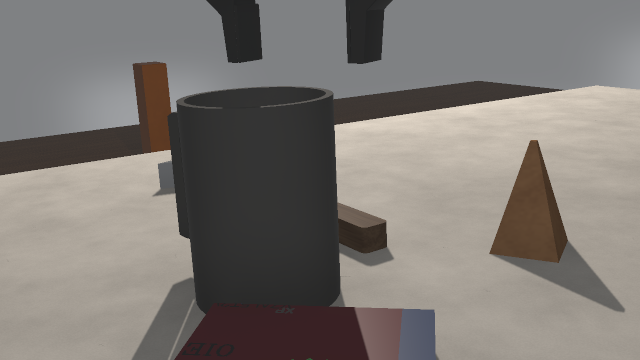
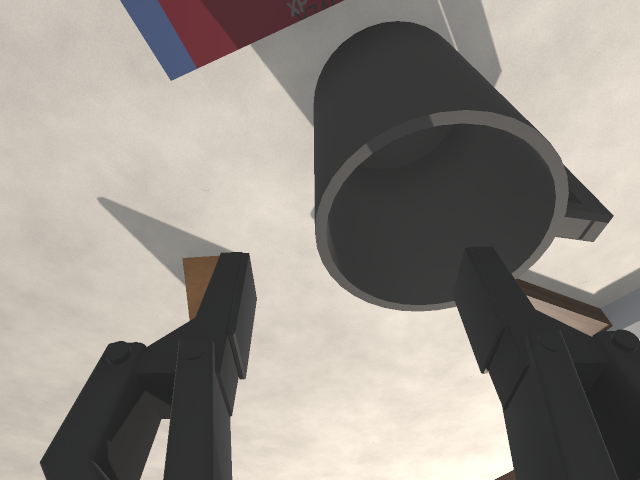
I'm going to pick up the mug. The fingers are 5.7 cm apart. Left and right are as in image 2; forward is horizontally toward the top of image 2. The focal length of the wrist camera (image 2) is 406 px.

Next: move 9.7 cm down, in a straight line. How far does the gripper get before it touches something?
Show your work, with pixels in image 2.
Path of the gripper's tip: [355, 273] to [338, 127]
Height above the table: 12.0 cm to 2.3 cm
After 7.9 cm, the body of the gripper hits the mug at [328, 214].
Answer: About 7.9 cm

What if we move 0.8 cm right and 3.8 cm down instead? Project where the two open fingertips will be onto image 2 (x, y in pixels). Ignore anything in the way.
[289, 199] and [451, 195]

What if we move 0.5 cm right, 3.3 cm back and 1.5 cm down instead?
[282, 312] and [440, 308]
